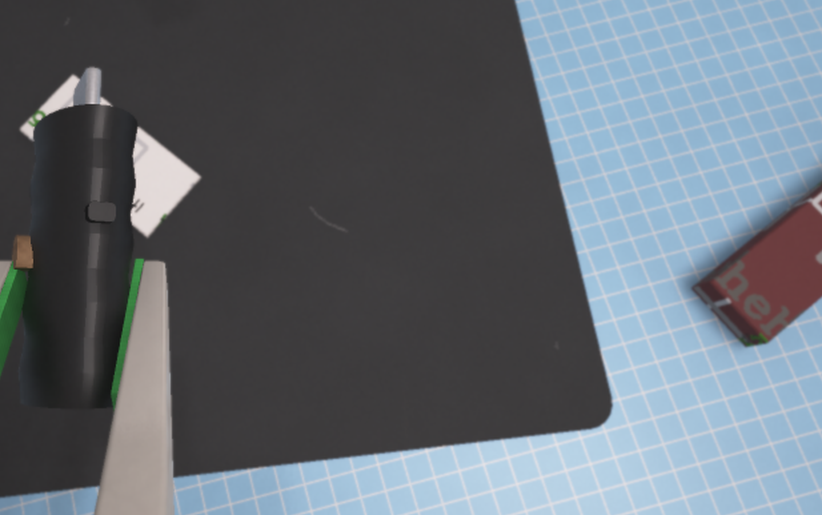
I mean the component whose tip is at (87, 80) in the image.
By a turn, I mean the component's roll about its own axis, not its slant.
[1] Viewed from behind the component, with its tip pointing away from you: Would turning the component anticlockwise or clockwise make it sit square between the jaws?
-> Anticlockwise
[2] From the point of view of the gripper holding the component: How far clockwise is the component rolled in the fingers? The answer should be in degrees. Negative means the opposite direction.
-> 23
